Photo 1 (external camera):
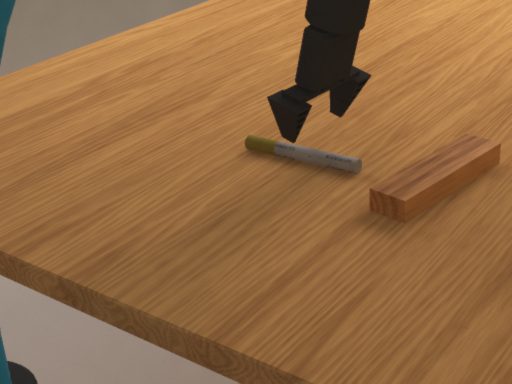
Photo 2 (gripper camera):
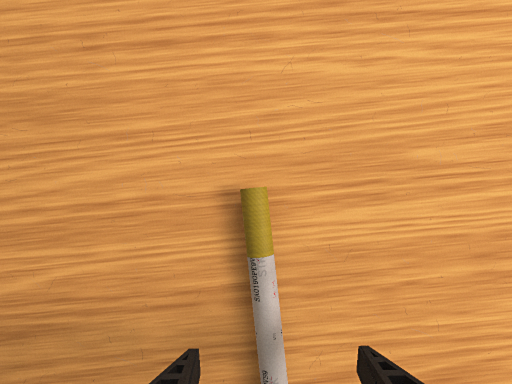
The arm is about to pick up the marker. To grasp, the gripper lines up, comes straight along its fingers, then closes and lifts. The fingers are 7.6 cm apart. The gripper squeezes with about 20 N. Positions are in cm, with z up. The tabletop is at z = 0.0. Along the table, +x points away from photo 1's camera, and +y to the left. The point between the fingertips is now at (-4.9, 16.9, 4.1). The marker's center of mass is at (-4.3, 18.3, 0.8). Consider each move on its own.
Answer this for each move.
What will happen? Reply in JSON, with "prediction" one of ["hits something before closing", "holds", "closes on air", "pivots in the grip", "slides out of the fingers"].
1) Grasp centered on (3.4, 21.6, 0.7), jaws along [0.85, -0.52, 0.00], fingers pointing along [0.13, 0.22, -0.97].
{"prediction": "hits something before closing"}
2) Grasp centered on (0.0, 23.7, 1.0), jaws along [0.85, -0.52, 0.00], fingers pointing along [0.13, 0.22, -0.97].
{"prediction": "holds"}
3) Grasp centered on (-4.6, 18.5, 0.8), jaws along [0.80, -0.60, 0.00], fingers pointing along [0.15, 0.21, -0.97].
{"prediction": "holds"}
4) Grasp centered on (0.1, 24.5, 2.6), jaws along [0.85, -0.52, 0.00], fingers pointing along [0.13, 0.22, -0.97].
{"prediction": "closes on air"}
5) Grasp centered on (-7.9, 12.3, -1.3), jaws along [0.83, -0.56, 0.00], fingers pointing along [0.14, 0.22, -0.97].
{"prediction": "hits something before closing"}
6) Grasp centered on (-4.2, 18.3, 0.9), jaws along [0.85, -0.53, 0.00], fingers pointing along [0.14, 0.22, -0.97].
{"prediction": "holds"}
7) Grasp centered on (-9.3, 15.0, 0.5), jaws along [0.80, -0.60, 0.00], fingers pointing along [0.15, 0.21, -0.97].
{"prediction": "holds"}
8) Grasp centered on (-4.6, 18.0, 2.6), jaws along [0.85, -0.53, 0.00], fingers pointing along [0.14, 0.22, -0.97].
{"prediction": "closes on air"}
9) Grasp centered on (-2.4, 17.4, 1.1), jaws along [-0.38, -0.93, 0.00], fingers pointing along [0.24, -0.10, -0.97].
{"prediction": "hits something before closing"}
